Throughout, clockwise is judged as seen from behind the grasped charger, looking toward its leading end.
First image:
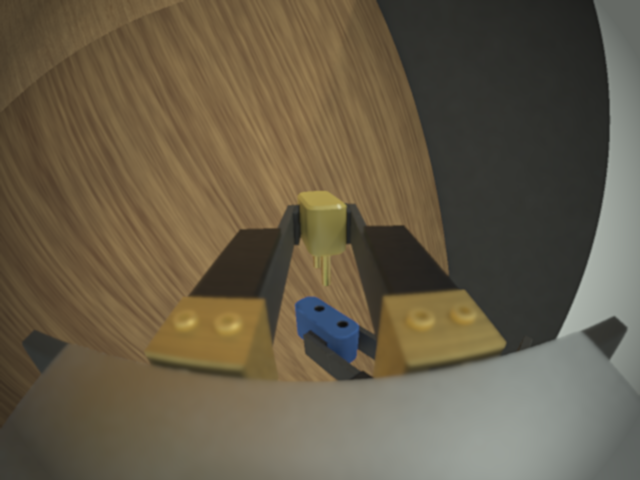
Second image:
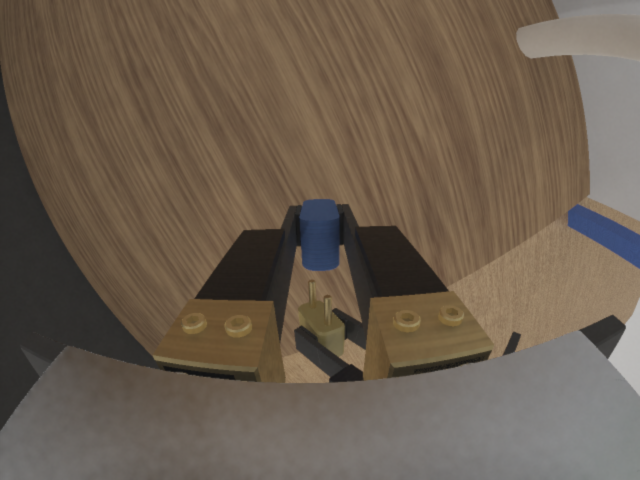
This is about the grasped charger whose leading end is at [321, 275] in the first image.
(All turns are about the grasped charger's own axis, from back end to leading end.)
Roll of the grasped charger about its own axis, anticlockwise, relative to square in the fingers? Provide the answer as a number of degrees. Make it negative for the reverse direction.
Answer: 14
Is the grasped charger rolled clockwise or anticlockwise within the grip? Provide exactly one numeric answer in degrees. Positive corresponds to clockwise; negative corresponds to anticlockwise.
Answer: -14
